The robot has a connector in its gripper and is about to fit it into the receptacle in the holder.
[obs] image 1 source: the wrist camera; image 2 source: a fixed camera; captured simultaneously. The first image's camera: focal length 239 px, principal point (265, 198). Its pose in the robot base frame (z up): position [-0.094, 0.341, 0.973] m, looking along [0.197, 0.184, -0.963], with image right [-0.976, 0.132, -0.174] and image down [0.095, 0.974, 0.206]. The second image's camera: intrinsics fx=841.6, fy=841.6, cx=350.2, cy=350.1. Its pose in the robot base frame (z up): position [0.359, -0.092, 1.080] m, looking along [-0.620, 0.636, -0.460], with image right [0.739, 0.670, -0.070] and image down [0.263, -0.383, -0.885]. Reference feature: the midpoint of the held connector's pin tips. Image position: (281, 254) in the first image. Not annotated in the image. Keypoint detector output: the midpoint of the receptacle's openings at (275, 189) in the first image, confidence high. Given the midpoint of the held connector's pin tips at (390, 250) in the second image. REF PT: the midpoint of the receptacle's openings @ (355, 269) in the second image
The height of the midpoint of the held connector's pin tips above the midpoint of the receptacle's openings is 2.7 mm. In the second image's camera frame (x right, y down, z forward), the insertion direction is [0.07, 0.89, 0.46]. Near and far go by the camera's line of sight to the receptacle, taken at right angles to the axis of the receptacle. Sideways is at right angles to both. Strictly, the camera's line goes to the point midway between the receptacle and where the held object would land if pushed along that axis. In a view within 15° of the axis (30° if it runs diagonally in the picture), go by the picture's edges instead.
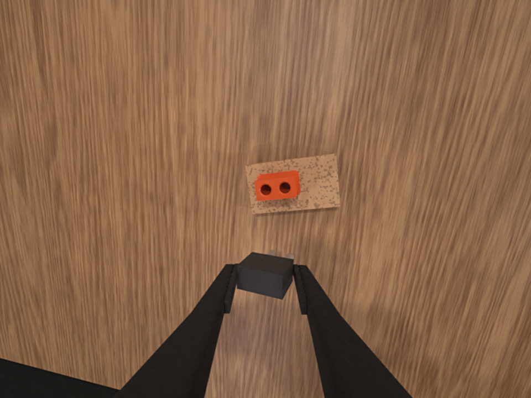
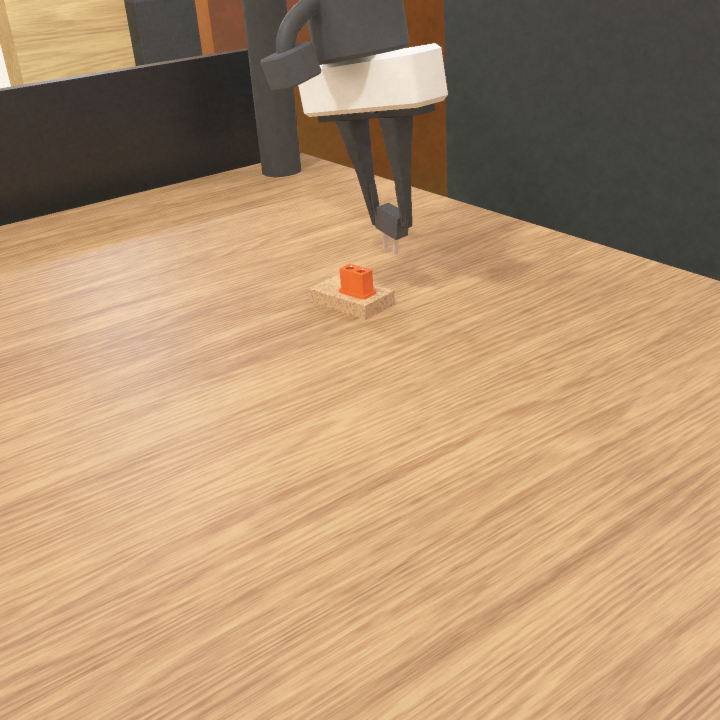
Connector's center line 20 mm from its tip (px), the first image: (270, 268)
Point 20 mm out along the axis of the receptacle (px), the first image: (269, 195)
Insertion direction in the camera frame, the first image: [0.17, -0.21, 0.96]
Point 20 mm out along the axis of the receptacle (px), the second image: (354, 245)
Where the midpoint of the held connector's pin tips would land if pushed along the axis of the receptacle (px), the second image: (390, 253)
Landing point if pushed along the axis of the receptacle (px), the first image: (281, 252)
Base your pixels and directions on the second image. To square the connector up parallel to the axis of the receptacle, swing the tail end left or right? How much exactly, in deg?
Left, 6°
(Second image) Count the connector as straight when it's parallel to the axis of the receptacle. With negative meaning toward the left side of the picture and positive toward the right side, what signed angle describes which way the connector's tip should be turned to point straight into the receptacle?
+6°
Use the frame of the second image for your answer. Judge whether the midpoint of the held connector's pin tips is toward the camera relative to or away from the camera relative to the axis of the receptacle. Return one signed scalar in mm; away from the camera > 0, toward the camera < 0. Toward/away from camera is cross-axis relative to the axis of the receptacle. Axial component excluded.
30.6
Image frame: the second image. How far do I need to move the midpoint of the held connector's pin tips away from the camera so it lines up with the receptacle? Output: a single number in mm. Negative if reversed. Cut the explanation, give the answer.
-30.6
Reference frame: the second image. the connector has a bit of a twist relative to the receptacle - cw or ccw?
cw
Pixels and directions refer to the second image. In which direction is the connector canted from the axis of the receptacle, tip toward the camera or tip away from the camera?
Away
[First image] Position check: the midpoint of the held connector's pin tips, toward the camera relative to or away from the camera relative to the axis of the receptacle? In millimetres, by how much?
Away, 37.6 mm
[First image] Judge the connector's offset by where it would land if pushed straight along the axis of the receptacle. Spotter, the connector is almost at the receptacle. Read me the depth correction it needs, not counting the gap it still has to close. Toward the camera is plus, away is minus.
+37.6 mm
